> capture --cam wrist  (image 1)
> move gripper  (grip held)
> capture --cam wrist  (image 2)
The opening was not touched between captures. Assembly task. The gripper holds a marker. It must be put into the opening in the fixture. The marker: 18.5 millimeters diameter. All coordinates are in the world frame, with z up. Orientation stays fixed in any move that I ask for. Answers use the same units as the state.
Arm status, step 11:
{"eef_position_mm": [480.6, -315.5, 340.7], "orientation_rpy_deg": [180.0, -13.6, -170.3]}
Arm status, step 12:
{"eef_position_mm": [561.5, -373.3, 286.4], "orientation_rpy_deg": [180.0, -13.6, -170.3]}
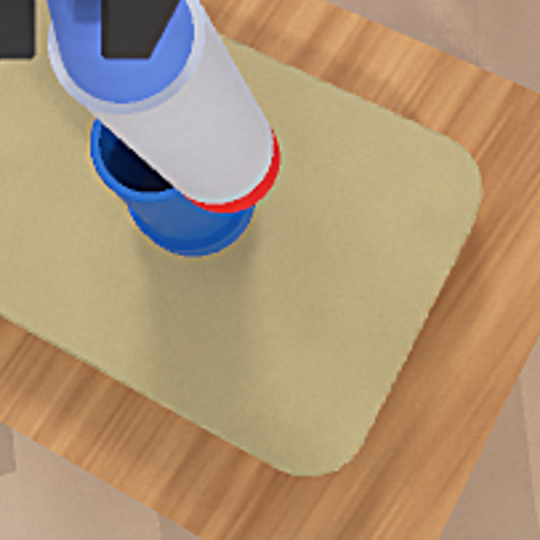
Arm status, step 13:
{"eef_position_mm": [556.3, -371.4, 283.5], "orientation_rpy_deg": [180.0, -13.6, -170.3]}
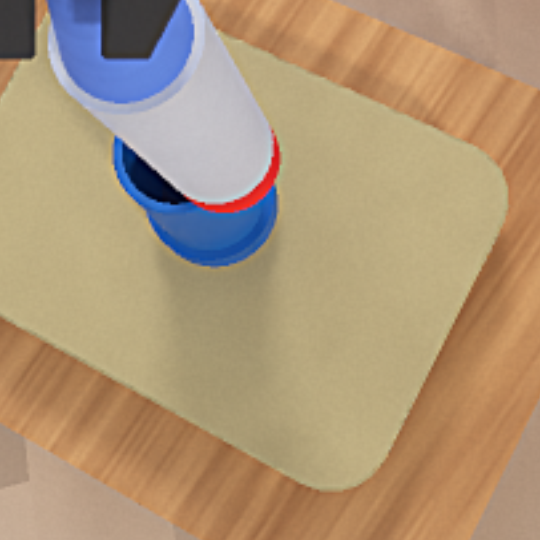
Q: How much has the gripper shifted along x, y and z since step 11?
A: [75.7, -55.9, -57.2]
